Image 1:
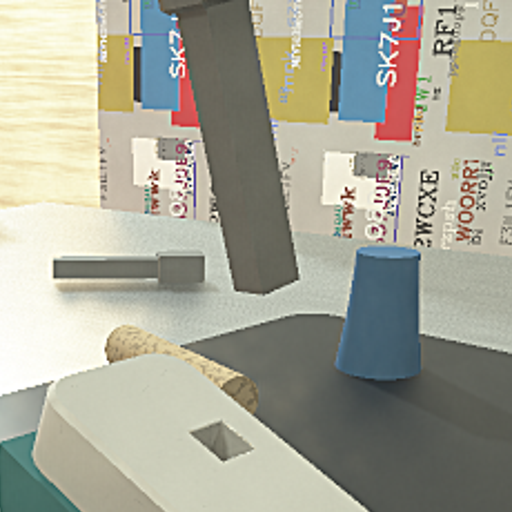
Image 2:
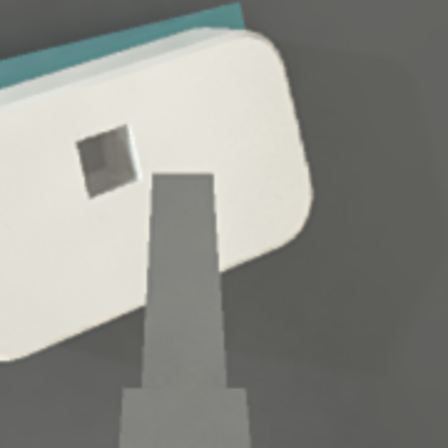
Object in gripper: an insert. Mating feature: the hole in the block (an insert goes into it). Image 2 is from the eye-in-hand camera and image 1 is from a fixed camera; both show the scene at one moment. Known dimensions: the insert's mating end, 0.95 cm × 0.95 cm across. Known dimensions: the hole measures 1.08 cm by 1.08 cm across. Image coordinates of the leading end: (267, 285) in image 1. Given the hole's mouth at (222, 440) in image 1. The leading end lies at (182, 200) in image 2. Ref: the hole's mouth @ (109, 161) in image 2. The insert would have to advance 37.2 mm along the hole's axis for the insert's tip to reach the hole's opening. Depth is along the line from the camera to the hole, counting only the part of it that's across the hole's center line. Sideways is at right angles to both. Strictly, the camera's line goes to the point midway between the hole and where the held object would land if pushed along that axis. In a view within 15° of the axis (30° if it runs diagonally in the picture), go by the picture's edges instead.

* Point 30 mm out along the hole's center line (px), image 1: (267, 325)
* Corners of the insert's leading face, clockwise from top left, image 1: (234, 291), (270, 275), (299, 279), (263, 296)
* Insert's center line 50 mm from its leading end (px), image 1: (214, 18)
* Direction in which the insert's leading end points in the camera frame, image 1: [0.23, 0.86, 0.46]
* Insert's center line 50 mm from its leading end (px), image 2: (184, 421)
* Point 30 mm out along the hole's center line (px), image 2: (182, 186)
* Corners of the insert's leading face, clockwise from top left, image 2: (151, 172), (213, 172), (213, 228), (152, 228)
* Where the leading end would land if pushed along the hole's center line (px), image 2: (91, 166)
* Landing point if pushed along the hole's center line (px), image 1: (211, 430)

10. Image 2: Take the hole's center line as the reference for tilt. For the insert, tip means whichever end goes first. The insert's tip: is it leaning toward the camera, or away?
away

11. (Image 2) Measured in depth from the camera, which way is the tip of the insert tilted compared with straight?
Away from the camera

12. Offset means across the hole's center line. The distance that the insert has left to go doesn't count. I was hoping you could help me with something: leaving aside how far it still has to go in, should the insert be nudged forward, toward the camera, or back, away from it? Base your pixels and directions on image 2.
back

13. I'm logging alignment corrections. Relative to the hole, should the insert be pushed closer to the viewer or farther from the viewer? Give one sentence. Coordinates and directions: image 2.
It should be pushed farther from the viewer.

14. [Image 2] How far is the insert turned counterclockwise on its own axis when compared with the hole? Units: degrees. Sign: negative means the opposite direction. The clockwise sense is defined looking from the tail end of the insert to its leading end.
-10

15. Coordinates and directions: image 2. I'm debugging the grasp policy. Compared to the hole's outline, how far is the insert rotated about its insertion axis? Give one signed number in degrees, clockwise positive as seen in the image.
10°

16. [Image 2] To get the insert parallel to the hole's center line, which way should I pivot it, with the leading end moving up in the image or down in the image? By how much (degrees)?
Down, 27°

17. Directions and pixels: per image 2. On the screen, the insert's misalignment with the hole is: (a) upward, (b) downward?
(b) downward

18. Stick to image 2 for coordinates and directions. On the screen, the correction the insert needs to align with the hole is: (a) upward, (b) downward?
(a) upward

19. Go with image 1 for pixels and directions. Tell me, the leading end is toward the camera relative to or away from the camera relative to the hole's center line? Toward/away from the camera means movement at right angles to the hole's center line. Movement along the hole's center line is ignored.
Away
